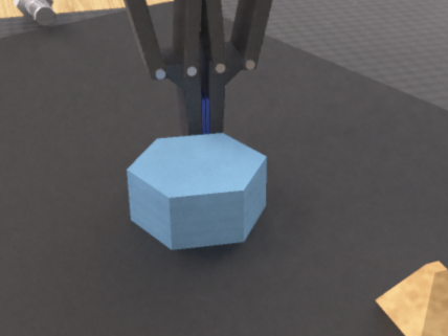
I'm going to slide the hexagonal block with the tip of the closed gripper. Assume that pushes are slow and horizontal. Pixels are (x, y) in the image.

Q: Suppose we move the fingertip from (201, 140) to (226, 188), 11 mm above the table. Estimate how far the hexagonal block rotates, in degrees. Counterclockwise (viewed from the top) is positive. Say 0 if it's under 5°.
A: -19
